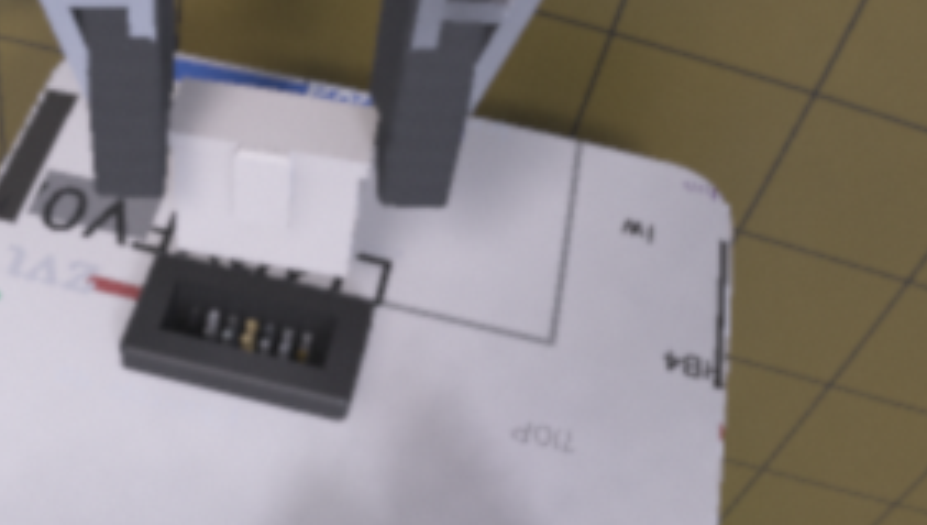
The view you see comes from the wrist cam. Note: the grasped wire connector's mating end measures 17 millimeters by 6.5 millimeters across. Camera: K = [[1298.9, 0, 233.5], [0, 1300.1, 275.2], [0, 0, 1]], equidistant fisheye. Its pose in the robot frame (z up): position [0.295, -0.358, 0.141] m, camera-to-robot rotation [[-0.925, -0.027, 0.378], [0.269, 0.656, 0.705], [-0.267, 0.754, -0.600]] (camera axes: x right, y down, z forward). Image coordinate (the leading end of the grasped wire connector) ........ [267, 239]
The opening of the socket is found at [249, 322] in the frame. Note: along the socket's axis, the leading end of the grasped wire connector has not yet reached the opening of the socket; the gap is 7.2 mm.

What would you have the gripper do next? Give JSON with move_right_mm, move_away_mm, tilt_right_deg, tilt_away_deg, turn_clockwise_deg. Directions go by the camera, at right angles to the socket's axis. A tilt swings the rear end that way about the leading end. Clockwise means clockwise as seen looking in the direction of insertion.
{"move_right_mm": -1.3, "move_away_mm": -5.2, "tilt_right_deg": 1, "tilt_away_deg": 2, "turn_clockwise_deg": 4}
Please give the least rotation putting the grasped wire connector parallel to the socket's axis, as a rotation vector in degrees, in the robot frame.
[2, -1, -1]
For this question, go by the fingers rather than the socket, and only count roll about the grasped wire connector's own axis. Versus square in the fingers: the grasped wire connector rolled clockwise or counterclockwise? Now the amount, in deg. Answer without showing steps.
Clockwise, 10°
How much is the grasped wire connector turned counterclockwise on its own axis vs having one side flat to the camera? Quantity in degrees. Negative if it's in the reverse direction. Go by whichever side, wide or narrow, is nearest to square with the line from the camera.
-9
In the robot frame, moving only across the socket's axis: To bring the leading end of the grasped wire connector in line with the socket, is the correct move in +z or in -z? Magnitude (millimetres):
+z, 5.4 mm
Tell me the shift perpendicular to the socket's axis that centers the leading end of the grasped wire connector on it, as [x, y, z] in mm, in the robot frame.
[0.2, -0.1, 5.4]
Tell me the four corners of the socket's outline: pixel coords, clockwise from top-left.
[177, 277], [339, 315], [324, 369], [157, 329]
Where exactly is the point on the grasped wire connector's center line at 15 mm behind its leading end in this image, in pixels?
[272, 139]
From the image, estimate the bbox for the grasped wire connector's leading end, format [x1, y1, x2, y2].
[178, 201, 355, 279]
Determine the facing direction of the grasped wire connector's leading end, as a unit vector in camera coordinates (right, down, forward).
[-0.01, 0.59, 0.81]
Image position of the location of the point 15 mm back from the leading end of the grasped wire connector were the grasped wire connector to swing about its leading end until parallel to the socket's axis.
[275, 135]
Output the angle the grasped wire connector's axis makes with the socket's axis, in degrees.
2°
